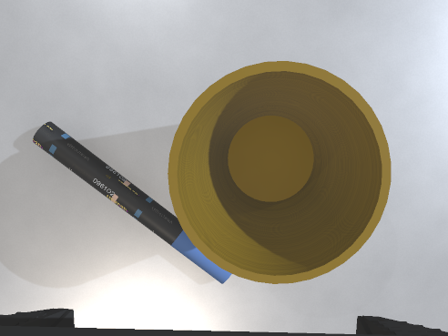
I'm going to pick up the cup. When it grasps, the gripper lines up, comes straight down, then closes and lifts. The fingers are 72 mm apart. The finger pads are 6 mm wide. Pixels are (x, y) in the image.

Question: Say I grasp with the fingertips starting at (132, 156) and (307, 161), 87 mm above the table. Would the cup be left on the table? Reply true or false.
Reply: false
